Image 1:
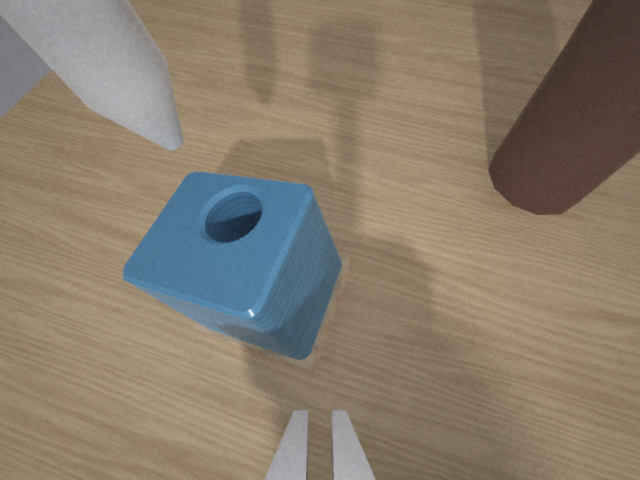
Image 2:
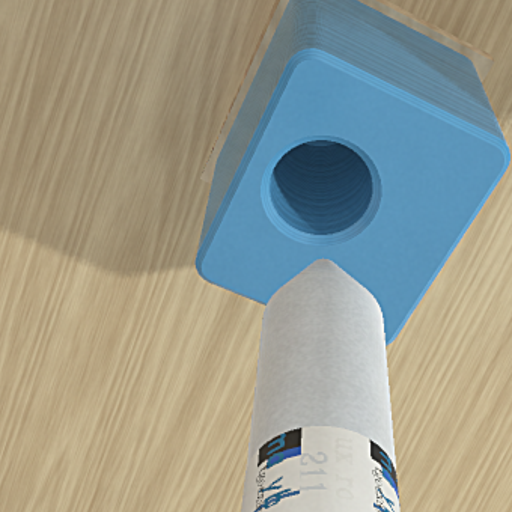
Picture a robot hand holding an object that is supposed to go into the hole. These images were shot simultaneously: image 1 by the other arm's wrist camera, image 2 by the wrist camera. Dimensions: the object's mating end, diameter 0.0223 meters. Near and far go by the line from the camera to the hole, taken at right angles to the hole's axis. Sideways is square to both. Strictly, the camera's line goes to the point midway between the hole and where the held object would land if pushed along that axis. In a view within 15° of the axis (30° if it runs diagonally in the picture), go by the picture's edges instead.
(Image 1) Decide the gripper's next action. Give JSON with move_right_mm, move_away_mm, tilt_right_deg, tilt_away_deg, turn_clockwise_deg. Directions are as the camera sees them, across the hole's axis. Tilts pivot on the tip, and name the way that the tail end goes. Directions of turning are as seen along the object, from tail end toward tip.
{"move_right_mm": 0.1, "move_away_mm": 0.2, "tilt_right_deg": 0, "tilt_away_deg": 0, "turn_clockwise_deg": 0}
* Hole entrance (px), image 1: (230, 213)
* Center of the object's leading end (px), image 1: (175, 143)
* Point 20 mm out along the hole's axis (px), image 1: (203, 178)
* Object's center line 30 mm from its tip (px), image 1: (95, 41)
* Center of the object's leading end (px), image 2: (323, 270)
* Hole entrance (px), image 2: (321, 192)
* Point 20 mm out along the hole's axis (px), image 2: (321, 233)
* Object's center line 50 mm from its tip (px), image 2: (321, 431)
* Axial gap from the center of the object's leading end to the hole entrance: 35.5 mm
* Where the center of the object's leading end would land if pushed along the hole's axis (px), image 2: (322, 192)
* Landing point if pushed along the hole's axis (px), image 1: (230, 213)
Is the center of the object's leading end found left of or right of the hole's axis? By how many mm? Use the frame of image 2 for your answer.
Right, 0.3 mm
